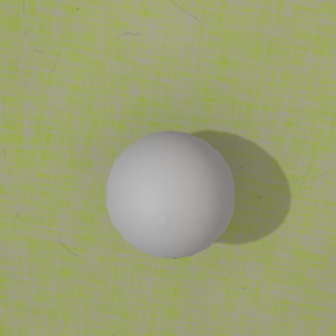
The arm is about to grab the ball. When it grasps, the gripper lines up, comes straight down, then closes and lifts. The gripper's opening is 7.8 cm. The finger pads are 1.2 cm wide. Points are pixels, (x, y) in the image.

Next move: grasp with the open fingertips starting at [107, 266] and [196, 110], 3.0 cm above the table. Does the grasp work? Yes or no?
Yes
